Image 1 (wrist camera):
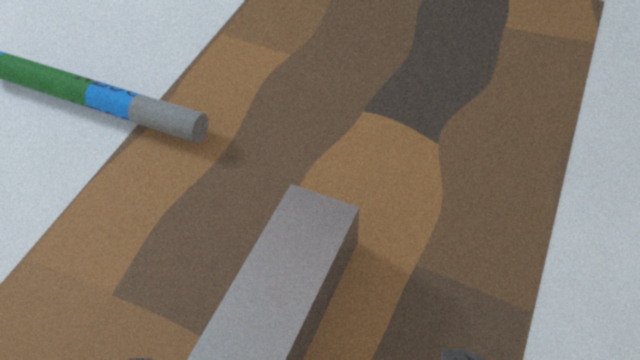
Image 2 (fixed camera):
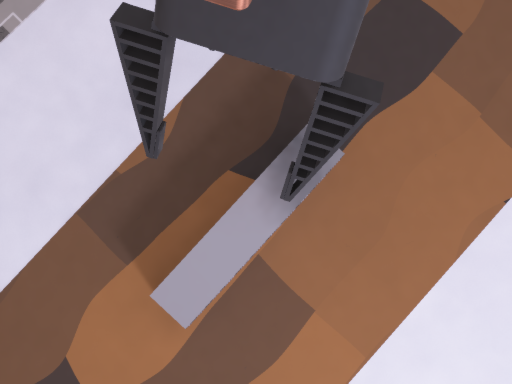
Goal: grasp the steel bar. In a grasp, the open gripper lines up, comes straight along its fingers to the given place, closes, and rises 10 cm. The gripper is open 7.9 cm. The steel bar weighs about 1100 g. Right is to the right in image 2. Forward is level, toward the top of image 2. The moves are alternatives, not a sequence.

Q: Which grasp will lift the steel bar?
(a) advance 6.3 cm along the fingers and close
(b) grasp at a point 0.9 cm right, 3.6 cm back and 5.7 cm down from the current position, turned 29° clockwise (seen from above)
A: (b)
